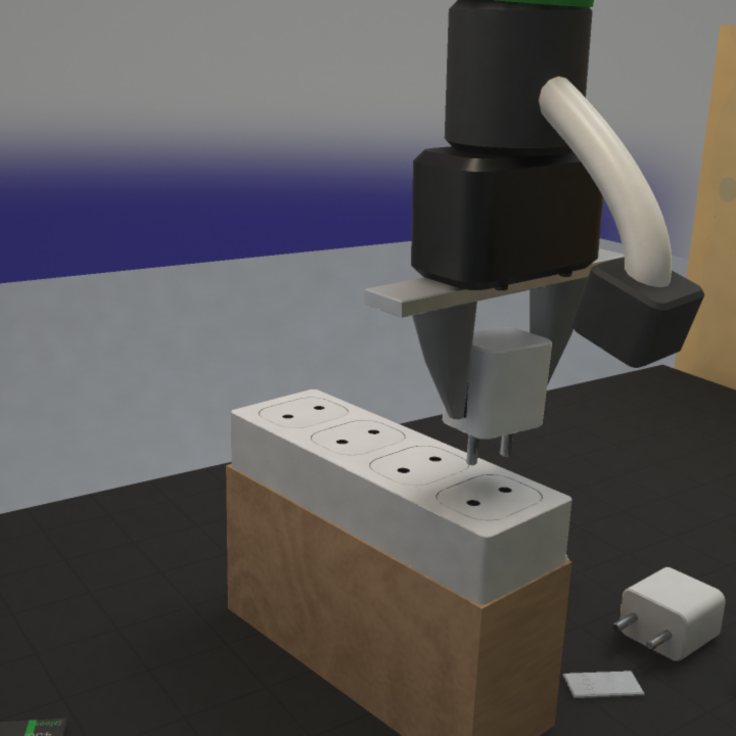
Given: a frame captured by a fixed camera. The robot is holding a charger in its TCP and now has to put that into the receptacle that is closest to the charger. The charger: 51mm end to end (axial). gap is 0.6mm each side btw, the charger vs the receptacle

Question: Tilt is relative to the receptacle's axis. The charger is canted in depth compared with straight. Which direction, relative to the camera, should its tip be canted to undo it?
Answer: Away from the camera
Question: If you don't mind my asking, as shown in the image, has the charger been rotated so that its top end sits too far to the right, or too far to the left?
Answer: Its top end sits 2° too far to the right.
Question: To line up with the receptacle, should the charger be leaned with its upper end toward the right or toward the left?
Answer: Its upper end should be leaned toward the left.
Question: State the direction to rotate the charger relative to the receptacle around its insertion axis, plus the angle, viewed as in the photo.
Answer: counterclockwise, 5°
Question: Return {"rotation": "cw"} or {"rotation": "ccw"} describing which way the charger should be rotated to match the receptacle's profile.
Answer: {"rotation": "ccw"}
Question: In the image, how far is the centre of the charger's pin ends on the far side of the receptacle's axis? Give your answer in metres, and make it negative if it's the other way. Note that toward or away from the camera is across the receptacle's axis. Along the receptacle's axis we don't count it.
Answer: 0.0122
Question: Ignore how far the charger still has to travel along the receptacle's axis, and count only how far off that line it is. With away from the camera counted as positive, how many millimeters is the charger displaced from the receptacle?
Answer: 12.2 mm
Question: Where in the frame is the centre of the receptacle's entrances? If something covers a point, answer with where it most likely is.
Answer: [489, 496]
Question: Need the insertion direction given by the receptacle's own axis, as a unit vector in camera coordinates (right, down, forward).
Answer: [-0.03, 0.95, 0.31]
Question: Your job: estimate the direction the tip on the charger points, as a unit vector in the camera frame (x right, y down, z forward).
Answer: [-0.06, 0.96, 0.29]
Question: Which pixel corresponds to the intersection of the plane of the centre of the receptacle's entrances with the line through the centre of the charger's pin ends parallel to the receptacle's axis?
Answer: [486, 483]
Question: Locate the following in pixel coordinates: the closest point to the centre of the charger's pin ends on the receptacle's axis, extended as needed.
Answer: [491, 472]
